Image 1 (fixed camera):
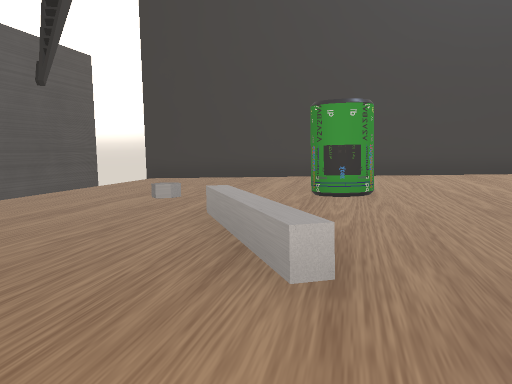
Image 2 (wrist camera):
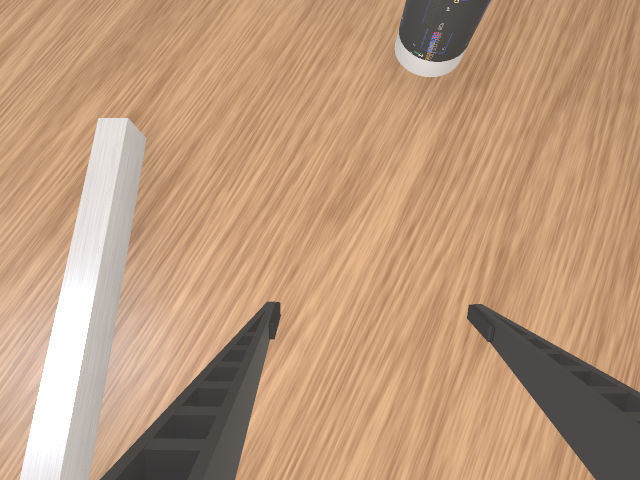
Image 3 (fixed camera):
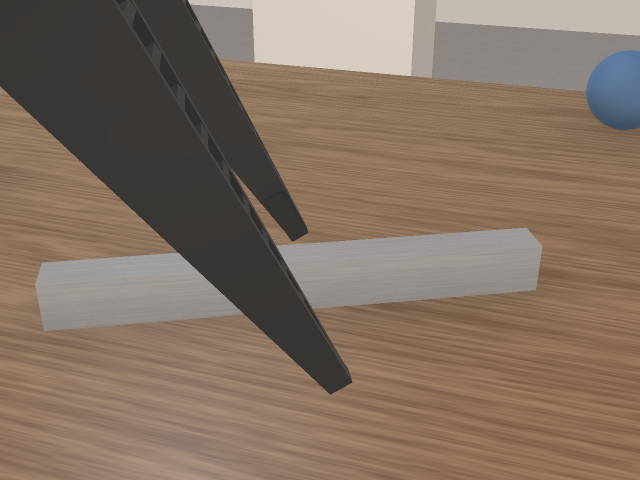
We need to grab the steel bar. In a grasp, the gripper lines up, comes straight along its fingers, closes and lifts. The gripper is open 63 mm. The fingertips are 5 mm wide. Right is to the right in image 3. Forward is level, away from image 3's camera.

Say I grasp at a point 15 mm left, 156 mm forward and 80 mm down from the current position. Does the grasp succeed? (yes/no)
yes
